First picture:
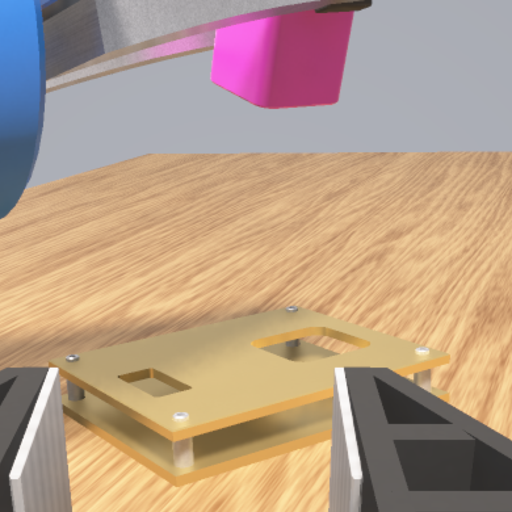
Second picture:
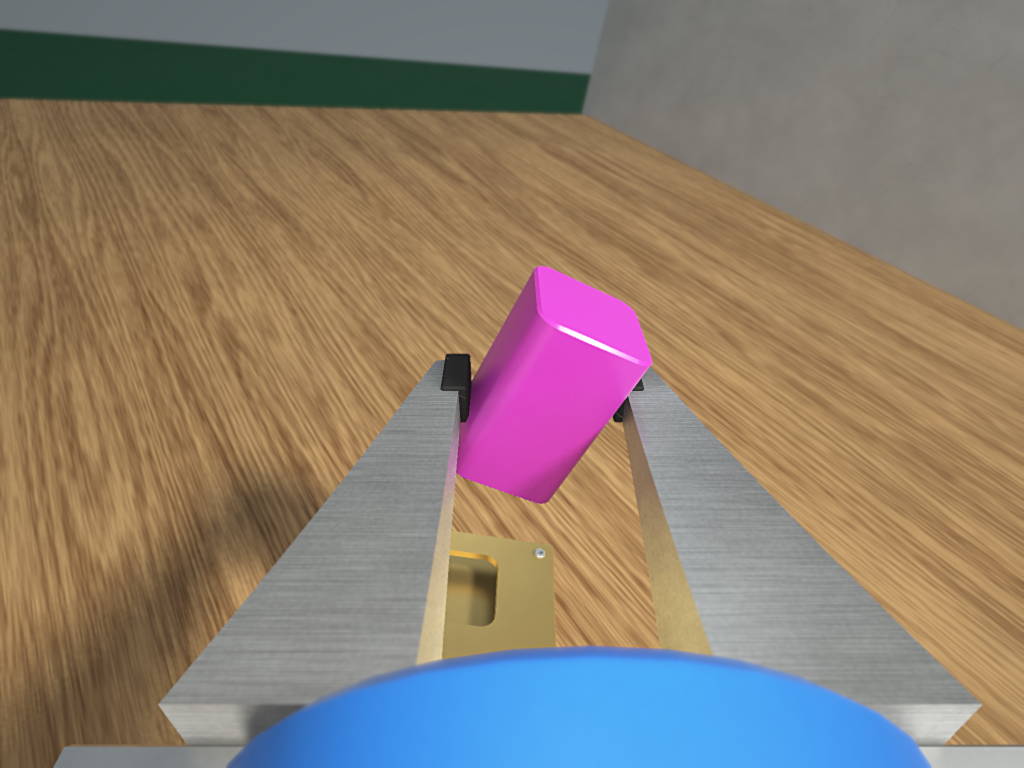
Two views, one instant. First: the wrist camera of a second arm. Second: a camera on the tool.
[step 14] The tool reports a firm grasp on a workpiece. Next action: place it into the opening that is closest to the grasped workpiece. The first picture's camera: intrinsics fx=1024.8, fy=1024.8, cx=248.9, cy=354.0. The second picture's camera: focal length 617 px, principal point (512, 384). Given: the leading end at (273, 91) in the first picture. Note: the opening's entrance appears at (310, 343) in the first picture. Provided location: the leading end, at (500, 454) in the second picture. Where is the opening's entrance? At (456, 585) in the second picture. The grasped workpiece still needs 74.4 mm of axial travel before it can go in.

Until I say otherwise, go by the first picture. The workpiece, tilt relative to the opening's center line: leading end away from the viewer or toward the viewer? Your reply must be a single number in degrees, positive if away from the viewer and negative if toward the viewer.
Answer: 12

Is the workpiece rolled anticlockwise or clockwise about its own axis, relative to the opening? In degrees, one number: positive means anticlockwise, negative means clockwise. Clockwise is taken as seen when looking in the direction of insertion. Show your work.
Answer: Across its leading end, its midline runs from (233, 94) to (311, 89)
Matched to the opening, that would run from (233, 93) to (312, 90)
So it's rolled about 2° anticlockwise
Final answer: 2

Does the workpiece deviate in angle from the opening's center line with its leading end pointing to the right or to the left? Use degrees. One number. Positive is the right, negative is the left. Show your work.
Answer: Leading end at (273, 91)
10 mm back along its center line: (279, 54)
If it were straight, that would be at (272, 53)
The difference has a component of 6.9 px to the right
At about 3.75 px/mm, that's 6.9 / 3.75 = 1.8 mm
Its back end leans asin(1.8 / 10) = 10° that way, so its leading end points to the left
Final answer: -10

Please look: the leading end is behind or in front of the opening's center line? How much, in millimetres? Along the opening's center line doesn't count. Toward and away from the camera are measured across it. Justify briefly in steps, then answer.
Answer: The first picture: leading end at (273, 91), opening at (310, 343)
The second picture: leading end at (500, 454), opening at (456, 585)
Let g be the gap along the axis, d the offset away from the first picture's camera, and s the offset to the right in the first picture
s ≈ -7.9 mm
In the first picture it looks 68.4 mm out along the axis: 0.96 g + 0.29 d = 68.4
In the second picture it looks 4.0 mm across the axis (right is positive): -0.86 d + 0.52 s = 4.0
Solving: g = 74.1 mm, d = -9.4 mm
Final answer: in front, 9.4 mm
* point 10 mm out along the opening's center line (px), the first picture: (309, 311)
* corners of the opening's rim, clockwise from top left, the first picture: (244, 342), (318, 324), (378, 344), (300, 364)
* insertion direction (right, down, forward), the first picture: [0.05, 0.95, 0.30]
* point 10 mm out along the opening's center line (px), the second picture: (460, 567)
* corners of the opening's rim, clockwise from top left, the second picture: (420, 545), (499, 556), (495, 628), (407, 616)
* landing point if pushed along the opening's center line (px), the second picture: (461, 617)
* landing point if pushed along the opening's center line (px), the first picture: (283, 353)

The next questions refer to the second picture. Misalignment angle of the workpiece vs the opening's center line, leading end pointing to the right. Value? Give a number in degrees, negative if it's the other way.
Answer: -16

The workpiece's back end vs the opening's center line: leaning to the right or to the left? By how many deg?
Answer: right, 16°
